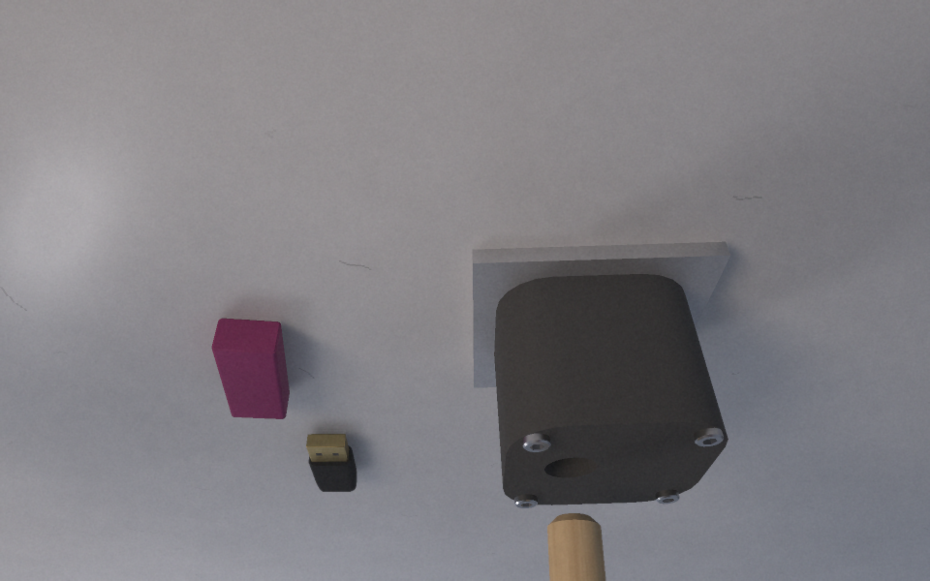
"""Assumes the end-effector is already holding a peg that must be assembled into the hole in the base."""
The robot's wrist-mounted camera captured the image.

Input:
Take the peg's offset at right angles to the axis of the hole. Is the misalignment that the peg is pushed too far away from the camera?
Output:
Yes

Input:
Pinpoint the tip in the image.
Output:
x=573, y=518

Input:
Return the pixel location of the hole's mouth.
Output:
x=570, y=468

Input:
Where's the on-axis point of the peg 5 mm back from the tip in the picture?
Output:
x=575, y=543

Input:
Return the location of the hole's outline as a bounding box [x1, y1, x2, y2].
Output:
[544, 457, 597, 477]

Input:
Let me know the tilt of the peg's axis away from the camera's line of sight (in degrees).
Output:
74°

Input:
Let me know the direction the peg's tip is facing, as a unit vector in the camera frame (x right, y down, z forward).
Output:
[0.03, -0.82, 0.58]

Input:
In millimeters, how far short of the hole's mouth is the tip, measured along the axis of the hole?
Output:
9.4 mm

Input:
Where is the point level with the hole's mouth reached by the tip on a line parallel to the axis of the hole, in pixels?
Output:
x=567, y=473
